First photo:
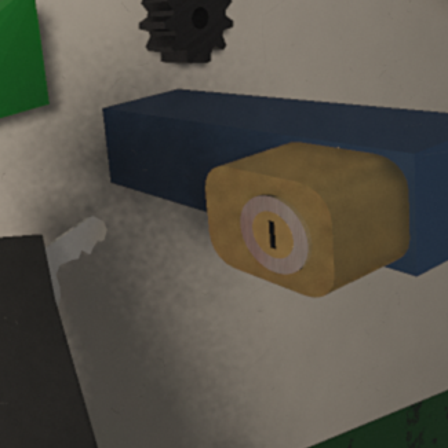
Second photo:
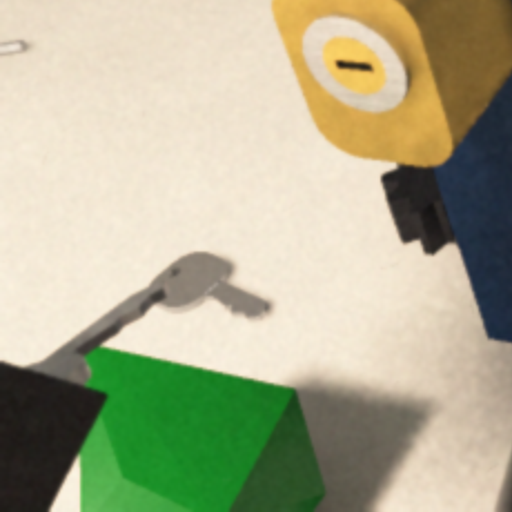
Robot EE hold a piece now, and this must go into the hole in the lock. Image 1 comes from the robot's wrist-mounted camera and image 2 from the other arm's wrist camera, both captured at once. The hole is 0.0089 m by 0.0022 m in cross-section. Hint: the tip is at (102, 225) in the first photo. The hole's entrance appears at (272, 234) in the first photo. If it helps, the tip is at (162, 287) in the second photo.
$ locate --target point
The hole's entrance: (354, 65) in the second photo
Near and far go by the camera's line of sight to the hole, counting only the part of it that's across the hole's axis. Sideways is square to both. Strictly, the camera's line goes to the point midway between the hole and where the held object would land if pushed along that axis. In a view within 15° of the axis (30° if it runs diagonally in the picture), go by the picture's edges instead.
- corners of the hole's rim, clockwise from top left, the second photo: (334, 59), (371, 63), (374, 71), (337, 68)
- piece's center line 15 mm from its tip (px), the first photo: (69, 249)
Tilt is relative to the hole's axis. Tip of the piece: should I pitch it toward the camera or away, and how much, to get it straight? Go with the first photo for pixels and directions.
Toward, 12°
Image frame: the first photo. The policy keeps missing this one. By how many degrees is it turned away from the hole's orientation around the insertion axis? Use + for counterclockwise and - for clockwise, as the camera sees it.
18°
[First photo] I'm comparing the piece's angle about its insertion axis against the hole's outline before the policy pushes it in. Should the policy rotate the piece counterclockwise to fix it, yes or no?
No.
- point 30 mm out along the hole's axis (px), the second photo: (263, 161)
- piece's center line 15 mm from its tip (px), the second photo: (100, 333)
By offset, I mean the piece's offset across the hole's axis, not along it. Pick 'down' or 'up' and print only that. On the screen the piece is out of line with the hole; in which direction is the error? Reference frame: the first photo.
up
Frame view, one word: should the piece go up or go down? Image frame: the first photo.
down
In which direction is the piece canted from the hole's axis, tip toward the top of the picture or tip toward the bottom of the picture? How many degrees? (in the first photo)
13° up
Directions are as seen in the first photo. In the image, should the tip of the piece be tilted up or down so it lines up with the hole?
down
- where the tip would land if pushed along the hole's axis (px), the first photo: (229, 181)
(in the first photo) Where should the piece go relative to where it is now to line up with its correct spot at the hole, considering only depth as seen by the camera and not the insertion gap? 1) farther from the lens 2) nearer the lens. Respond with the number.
2
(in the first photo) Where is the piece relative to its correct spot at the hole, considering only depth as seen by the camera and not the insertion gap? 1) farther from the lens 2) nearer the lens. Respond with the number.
1
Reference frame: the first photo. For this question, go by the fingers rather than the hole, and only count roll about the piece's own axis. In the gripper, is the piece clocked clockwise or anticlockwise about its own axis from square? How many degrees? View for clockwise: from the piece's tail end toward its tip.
28° anticlockwise
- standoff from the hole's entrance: 49.2 mm
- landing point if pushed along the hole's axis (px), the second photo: (320, 116)
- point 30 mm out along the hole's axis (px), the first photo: (197, 265)
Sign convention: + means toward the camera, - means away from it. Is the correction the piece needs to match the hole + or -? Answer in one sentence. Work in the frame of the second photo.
The correction is +.
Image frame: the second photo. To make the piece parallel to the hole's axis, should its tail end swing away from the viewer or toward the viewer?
away
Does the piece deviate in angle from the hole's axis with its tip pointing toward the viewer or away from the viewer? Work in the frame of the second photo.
away
